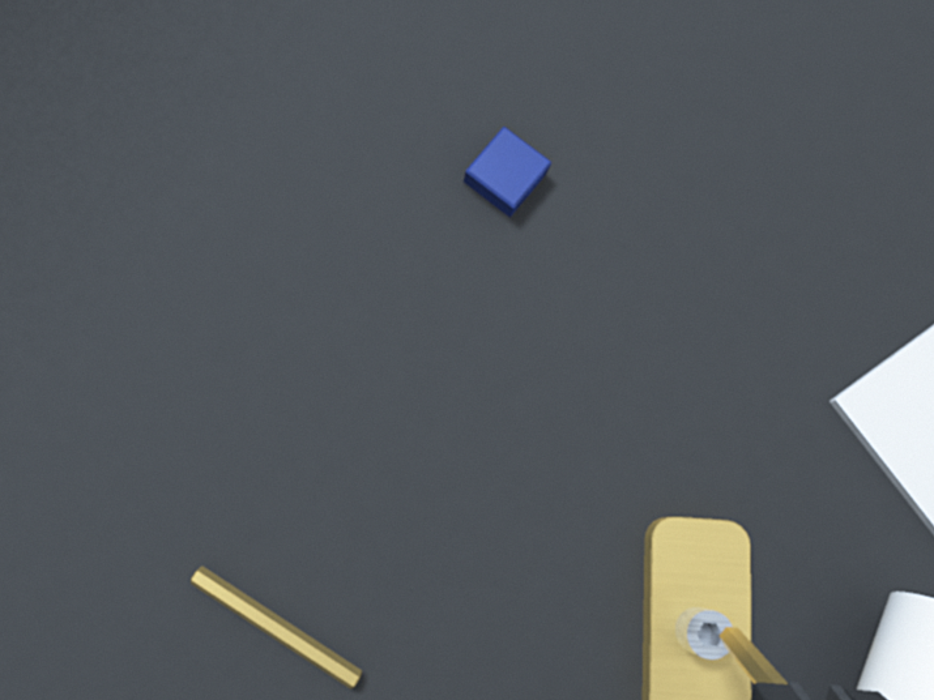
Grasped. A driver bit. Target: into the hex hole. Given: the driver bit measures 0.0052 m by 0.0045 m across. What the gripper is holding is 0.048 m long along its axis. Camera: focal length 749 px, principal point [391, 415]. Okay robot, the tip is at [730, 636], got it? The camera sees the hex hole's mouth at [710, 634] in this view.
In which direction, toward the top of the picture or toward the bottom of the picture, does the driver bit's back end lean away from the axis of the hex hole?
Down
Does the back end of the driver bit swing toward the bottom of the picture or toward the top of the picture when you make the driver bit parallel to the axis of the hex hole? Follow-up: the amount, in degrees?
15.9 degrees up
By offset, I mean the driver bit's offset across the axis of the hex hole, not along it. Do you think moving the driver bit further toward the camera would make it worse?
Yes
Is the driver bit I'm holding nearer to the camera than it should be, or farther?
It's nearer than it should be.
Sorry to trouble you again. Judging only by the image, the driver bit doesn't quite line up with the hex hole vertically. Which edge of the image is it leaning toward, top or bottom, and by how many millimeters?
Top, 1.0 mm
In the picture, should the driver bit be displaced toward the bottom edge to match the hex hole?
Yes
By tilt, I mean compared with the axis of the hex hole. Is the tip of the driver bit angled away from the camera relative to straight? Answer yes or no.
yes
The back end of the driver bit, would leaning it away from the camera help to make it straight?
Yes
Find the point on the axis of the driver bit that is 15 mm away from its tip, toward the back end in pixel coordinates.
[755, 665]
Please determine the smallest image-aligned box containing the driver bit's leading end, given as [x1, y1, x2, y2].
[719, 626, 742, 646]
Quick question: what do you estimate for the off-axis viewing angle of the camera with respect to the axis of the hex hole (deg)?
24.4
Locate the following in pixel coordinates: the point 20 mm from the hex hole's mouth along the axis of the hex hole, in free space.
[752, 648]
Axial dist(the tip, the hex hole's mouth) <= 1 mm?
No
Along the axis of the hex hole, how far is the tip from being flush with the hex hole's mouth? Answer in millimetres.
11.5 mm
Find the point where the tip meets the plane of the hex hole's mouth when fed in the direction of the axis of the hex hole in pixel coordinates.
[708, 629]
